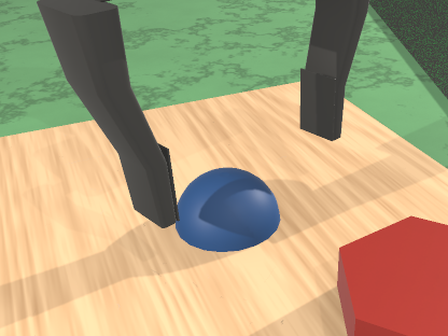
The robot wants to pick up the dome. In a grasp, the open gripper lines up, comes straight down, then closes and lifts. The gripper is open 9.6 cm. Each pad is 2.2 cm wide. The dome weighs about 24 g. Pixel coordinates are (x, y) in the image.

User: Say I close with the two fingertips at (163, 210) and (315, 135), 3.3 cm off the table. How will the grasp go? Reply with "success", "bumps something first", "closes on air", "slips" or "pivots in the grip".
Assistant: closes on air
